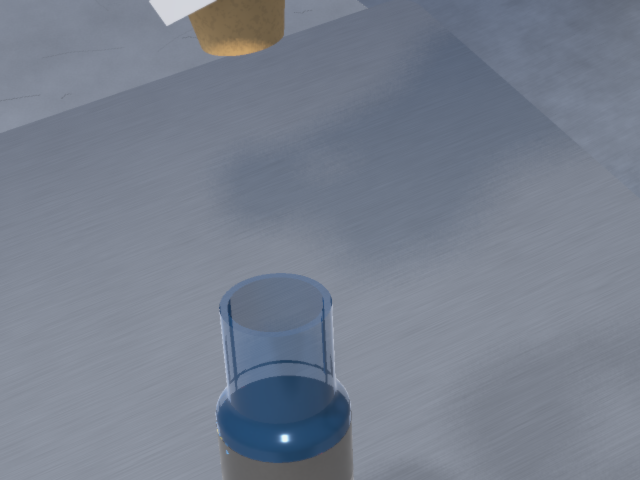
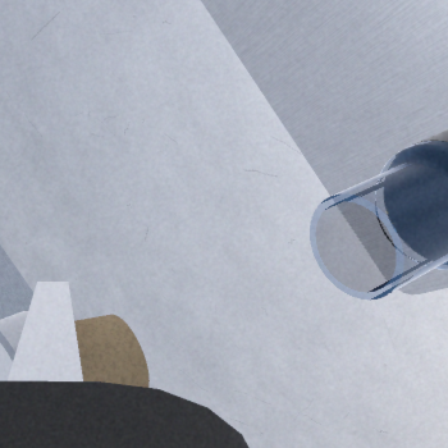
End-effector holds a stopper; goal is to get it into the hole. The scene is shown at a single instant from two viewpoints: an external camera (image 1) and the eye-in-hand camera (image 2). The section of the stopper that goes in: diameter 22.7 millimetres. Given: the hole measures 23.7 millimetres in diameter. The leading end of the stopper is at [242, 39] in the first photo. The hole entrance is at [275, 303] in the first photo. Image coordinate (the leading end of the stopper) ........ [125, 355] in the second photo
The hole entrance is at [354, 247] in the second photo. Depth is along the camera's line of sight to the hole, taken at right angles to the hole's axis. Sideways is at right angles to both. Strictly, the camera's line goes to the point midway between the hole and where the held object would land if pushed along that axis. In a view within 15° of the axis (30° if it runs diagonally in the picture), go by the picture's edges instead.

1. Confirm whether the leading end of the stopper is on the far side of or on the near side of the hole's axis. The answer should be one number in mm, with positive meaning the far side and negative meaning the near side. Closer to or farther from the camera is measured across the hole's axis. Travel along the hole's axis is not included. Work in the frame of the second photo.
2.7
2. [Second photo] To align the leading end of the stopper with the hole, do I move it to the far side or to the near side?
near side
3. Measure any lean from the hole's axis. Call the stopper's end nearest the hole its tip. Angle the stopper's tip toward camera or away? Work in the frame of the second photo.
away
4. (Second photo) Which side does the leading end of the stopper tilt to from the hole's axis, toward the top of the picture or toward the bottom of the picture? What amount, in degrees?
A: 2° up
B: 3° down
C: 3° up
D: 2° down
B
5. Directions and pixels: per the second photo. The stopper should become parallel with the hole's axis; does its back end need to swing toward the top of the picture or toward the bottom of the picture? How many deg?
3° down
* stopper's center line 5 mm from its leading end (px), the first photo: [238, 17]
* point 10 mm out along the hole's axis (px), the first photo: [273, 269]
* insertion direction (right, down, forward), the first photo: [0.04, 0.85, 0.52]
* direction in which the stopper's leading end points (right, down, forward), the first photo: [0.14, 0.85, 0.51]
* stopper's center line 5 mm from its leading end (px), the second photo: [104, 364]
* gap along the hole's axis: 69.1 mm
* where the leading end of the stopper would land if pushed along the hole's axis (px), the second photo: [344, 246]
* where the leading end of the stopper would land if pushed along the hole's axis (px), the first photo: [263, 304]
